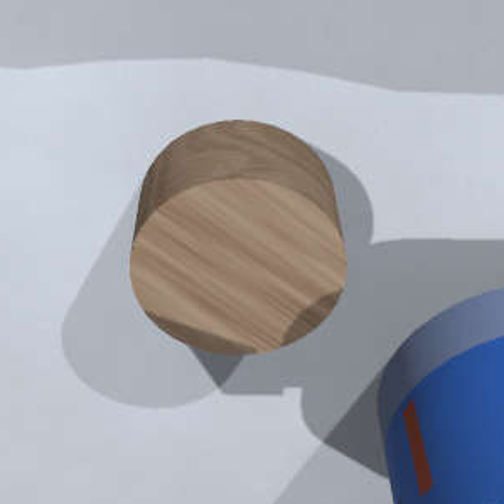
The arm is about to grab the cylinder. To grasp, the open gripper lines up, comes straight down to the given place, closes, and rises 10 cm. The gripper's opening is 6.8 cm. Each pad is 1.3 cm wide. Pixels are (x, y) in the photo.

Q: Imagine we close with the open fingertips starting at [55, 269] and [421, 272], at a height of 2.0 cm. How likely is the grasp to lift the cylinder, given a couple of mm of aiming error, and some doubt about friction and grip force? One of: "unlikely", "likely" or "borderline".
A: borderline
